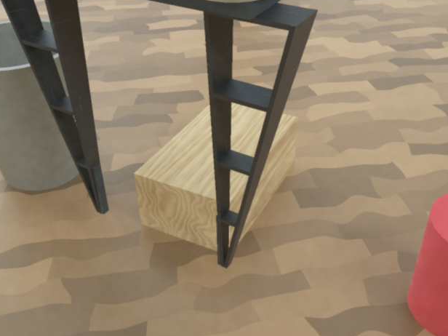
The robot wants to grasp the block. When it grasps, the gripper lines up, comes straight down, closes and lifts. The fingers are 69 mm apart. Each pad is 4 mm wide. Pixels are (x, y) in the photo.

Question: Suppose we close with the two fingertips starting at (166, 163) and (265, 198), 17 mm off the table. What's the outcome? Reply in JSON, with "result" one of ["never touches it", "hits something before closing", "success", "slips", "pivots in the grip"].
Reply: {"result": "success"}
